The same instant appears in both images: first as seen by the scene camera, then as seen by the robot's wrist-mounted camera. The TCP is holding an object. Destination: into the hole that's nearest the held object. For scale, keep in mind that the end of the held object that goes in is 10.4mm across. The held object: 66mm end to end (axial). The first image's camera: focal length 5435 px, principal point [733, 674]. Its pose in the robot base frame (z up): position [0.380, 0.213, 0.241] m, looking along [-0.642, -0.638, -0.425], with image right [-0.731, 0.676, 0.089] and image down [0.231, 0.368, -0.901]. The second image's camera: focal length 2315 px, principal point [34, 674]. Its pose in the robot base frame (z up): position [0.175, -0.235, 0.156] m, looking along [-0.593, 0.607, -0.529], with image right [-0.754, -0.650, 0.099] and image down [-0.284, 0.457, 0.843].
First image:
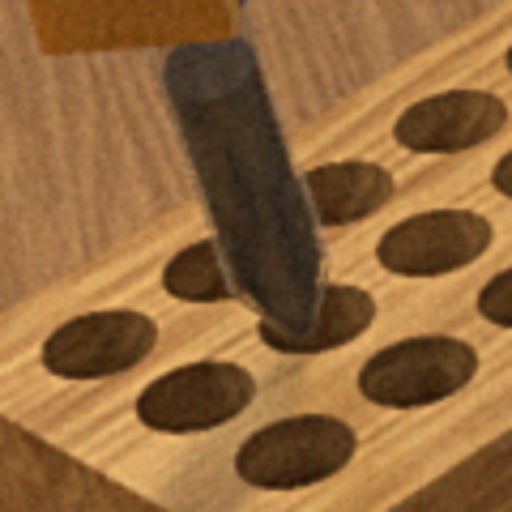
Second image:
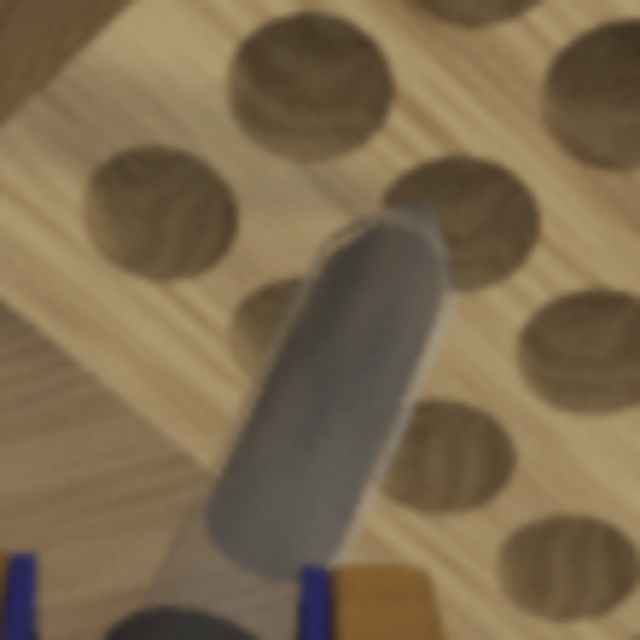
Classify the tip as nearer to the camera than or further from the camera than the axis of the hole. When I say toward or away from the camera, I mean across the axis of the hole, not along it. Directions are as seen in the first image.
nearer

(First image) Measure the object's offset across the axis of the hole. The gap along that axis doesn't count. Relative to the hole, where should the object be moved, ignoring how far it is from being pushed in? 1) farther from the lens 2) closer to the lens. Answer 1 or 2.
1

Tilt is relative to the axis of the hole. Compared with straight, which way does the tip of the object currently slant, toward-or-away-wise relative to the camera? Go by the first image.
Away from the camera

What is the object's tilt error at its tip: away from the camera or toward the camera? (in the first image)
The tip is off by 11.2° away from the camera.

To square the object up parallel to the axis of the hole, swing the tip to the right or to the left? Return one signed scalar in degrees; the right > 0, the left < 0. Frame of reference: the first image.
-3.3

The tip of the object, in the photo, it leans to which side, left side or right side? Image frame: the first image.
right
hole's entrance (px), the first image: [316, 318]
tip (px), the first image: [301, 334]
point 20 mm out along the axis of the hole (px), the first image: [273, 149]
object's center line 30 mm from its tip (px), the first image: [226, 117]
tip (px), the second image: [416, 214]
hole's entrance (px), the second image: [457, 226]
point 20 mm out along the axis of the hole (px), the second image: [447, 394]
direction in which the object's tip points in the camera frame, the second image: [0.35, -0.66, 0.66]
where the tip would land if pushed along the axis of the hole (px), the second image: [416, 211]
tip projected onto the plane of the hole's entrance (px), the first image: [302, 337]
